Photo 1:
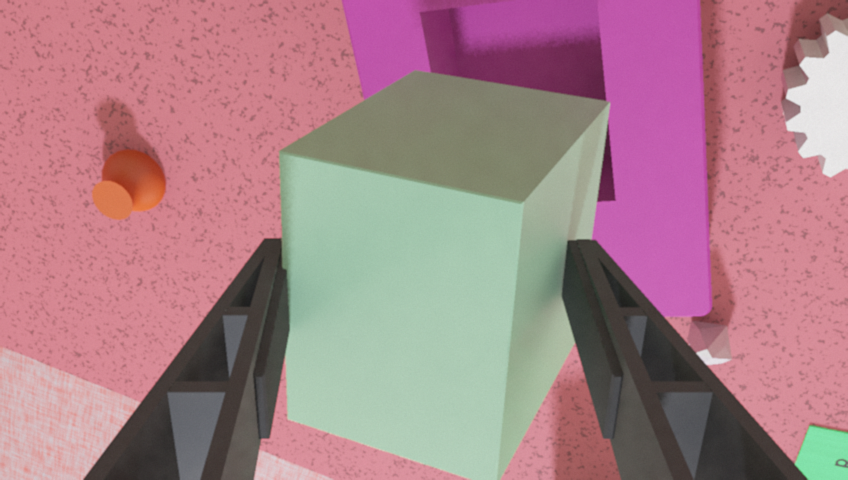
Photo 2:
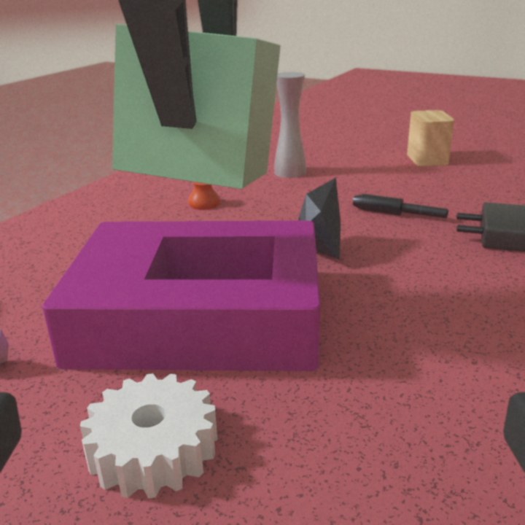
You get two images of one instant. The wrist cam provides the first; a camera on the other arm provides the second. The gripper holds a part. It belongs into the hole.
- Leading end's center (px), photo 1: (499, 205)
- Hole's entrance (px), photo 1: (520, 109)
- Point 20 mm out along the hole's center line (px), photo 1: (509, 141)
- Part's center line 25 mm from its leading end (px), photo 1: (457, 251)
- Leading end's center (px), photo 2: (194, 171)
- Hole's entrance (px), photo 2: (213, 256)
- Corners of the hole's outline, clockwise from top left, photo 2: (163, 236), (274, 236), (272, 279), (143, 279)
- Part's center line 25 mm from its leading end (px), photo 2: (197, 113)
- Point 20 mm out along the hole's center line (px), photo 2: (210, 217)
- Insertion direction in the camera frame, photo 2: [0.03, 0.88, 0.47]
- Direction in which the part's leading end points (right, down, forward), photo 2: [-0.10, 0.94, 0.32]
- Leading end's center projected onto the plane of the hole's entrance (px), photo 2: (201, 256)
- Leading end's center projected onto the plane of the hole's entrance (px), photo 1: (524, 129)

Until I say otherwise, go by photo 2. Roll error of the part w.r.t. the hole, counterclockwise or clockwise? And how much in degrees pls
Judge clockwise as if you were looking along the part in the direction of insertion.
11 degrees clockwise

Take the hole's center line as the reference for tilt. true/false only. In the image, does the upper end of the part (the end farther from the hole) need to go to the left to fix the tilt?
true

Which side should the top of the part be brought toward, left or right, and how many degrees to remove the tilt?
Left, 8°

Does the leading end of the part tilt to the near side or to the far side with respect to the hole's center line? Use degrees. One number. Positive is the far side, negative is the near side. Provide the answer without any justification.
-8

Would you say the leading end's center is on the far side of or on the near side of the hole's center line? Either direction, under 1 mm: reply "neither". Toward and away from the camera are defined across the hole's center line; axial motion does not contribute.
neither

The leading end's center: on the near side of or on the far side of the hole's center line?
Far side

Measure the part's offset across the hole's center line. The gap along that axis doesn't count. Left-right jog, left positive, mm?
-6 mm

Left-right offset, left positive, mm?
6 mm

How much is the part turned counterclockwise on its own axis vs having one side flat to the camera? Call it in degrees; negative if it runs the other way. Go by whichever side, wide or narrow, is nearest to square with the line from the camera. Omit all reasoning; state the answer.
-19
